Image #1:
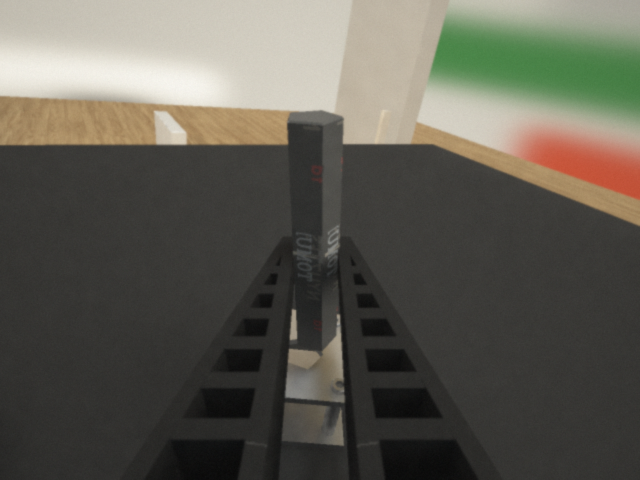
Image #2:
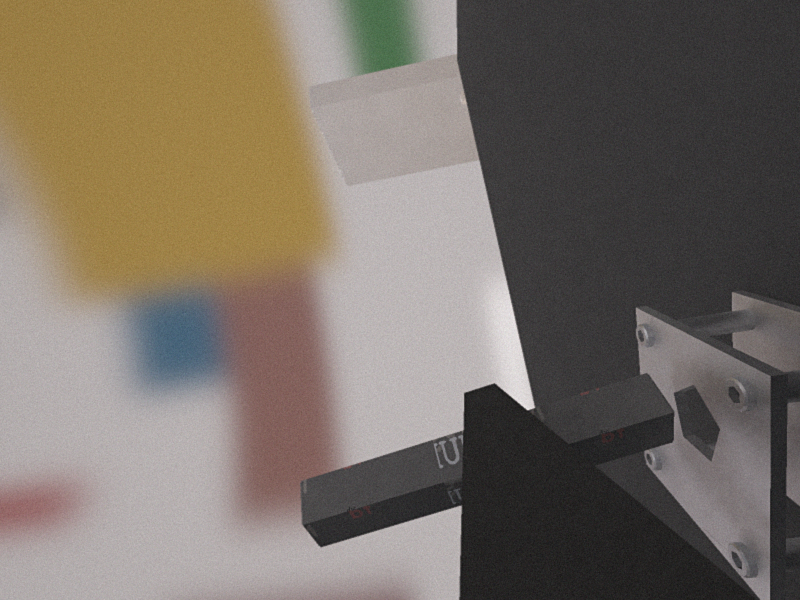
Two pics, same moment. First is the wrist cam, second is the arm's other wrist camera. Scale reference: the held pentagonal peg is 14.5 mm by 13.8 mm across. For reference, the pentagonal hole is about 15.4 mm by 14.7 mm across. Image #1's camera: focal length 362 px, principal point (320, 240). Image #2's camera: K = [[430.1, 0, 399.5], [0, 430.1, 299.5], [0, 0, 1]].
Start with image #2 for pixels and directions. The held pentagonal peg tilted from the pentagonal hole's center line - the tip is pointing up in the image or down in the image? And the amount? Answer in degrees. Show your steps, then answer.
Tip at (656, 404)
50 mm back along its center line: (428, 474)
If it were straight, that would be at (419, 437)
The difference has a component of 37.6 px down in the image
At about 4.88 px/mm, that's 37.6 / 4.88 = 7.7 mm
Its tail end leans asin(7.7 / 50) = 9° that way, so its tip points up in the image
Final answer: Up, 9°
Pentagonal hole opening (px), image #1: (301, 351)
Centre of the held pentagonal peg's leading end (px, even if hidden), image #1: (315, 336)
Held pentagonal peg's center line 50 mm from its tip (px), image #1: (314, 213)
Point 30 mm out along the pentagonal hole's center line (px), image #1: (313, 285)
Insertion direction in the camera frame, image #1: [-0.15, 0.87, 0.48]
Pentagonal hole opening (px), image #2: (695, 420)
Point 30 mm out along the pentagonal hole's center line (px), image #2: (548, 440)
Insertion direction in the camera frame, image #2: [0.98, -0.17, -0.09]
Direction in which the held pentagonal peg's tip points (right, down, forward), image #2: [0.94, -0.32, -0.07]
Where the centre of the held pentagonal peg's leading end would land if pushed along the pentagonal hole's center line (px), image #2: (690, 399)
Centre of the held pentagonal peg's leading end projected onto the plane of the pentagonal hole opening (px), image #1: (312, 350)
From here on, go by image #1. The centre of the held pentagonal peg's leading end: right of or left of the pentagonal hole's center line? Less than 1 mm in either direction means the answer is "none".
Right
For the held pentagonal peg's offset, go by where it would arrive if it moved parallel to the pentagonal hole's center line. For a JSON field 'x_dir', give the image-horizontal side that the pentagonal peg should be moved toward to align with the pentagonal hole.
left
